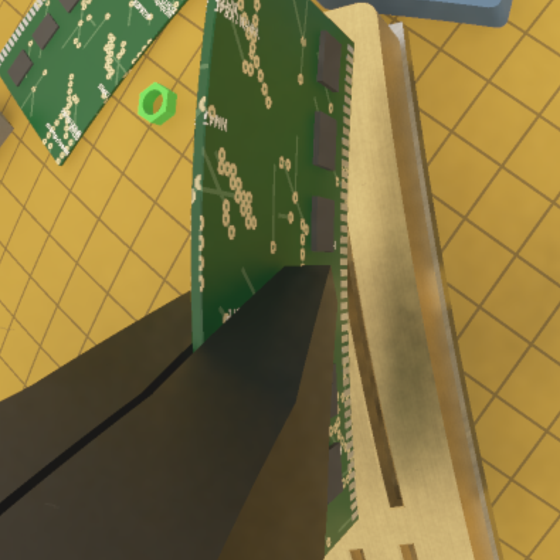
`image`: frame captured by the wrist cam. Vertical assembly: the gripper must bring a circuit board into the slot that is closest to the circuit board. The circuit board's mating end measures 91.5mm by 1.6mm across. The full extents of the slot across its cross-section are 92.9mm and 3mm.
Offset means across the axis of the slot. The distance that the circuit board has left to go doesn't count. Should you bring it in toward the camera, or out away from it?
Out away from it

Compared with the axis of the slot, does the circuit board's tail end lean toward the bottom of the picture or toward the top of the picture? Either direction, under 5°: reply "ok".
ok

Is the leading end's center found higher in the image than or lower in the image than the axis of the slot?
higher

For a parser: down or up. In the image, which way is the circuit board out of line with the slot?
up

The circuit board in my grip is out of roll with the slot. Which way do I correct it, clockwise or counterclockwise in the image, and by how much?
Counterclockwise, by 10°.
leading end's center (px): (343, 282)
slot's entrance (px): (349, 288)
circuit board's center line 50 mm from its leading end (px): (205, 290)
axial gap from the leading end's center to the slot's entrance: 11.5 mm
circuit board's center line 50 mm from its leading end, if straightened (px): (205, 290)
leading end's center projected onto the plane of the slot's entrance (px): (362, 281)
